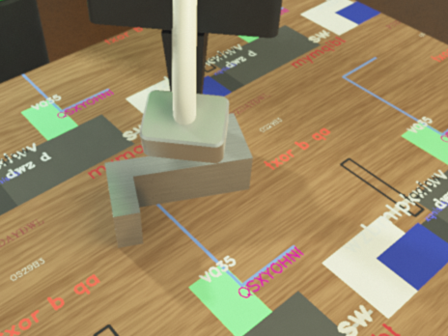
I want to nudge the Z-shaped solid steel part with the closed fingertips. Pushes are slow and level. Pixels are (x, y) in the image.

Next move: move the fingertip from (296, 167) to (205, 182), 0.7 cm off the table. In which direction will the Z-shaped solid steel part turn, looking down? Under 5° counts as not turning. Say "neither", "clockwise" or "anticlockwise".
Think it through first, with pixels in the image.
In the image, it goes mostly left.
The center of mass is at (179, 176). Projected to the push's height, it's at (179, 185).
The push's line passes through the center of mass.
Pushing left, through the center of mass, slides it with almost no turn.
Answer: neither
